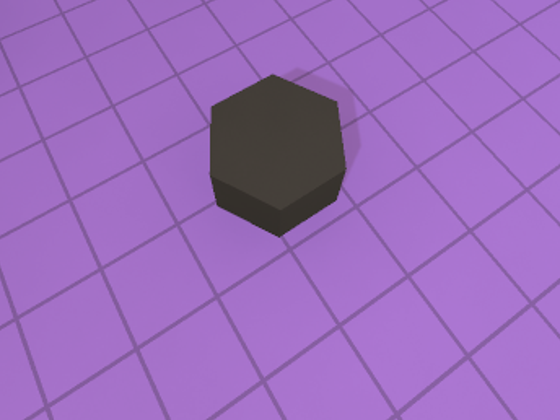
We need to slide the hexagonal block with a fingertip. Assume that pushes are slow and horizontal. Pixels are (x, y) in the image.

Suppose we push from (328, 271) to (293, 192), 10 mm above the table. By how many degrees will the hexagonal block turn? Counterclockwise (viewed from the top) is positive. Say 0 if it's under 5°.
0

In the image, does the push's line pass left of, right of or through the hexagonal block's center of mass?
Through it

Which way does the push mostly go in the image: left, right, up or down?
up
